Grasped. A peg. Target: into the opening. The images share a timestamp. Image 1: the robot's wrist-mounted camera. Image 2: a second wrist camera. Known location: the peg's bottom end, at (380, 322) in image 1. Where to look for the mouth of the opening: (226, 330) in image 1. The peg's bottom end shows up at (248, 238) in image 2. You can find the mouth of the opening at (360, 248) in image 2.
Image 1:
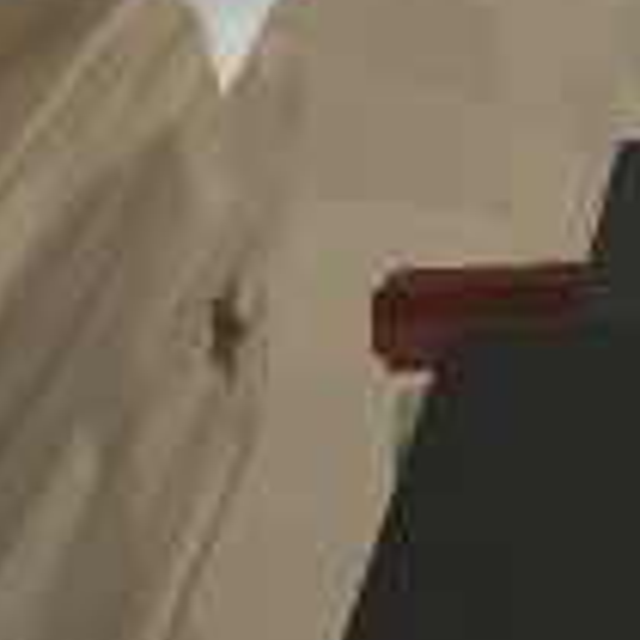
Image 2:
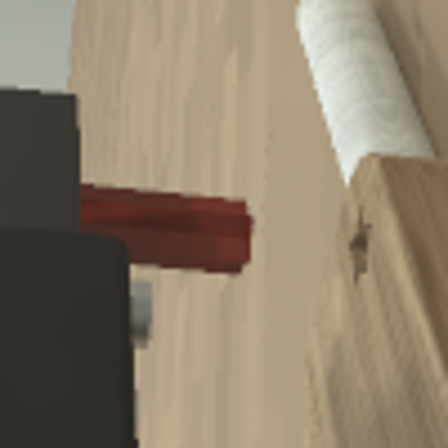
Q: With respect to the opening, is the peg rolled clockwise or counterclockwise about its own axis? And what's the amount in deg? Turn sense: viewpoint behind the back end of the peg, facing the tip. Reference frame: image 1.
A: 0°

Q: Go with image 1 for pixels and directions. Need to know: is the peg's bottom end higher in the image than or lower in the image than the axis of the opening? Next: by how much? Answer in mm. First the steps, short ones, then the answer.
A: Tip at (380, 322), opening at (226, 330)
Gap along the axis ≈ 11.2 mm
Pushed straight in, it lands at (225, 330)
Its miss has a component of 0.0 px up in the image
Scale that way ≈ 14.11 px/mm
Offset = 0.0 / 14.11 = 0.0 mm
Answer: 0.0 mm
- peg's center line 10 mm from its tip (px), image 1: (518, 316)
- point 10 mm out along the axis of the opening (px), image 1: (363, 323)
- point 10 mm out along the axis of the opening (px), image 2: (260, 239)
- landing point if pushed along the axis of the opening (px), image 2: (360, 249)
